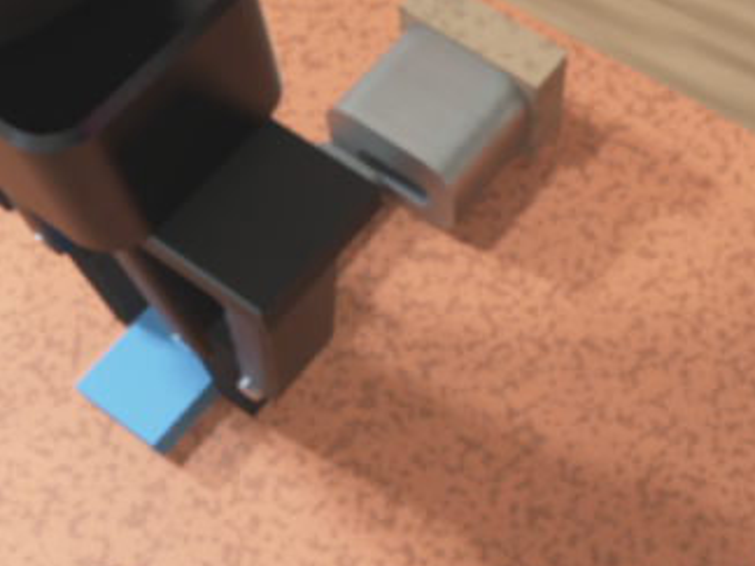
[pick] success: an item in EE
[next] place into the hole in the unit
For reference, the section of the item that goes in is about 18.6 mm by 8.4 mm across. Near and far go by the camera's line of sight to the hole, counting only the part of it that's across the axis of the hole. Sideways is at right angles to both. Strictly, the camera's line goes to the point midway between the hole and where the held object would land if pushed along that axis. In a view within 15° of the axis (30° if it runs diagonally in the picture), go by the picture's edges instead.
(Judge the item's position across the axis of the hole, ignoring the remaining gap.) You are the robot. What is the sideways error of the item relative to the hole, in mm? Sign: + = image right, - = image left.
-8.1 mm

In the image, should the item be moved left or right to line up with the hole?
Right

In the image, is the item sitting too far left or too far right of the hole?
Left

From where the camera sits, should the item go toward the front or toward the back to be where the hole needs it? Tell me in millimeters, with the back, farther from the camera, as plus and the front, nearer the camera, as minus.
-9.7 mm

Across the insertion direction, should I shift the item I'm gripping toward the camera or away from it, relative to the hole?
I should shift it toward the camera.

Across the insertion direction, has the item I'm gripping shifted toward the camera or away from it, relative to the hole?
It has shifted away from the camera.
